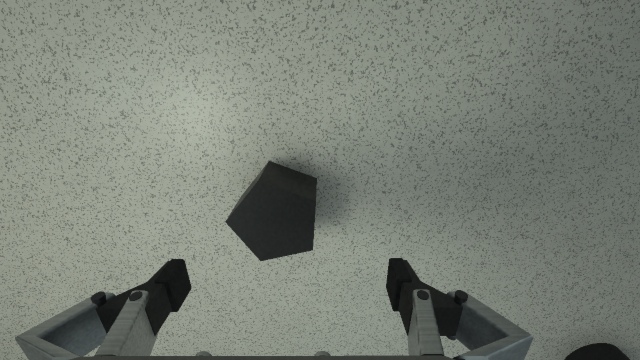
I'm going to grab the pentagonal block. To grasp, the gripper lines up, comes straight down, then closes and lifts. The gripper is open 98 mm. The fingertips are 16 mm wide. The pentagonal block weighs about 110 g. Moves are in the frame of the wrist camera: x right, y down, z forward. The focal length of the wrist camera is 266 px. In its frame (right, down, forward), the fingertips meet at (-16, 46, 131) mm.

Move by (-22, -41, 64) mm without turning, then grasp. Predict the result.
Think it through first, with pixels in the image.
Open fingertips: (202, 187) and (335, 186)
Their height above the table: 26 mm
Way in: clear.
The fingers overlap it by 15 mm from their tips.
Width at the pads: 52 mm
Once gripped, the pads press on it about 20° from head-on.
Weight: about 110 g
Center of mass: (278, 210), 23 mm horizontally from the middle of where it's gripped
The pads can hold that.
Answer: It's held firmly, and lifts cleanly.

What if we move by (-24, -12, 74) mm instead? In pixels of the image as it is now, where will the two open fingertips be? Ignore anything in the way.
(205, 224) and (331, 223)

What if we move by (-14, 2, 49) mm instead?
(202, 250) and (347, 250)
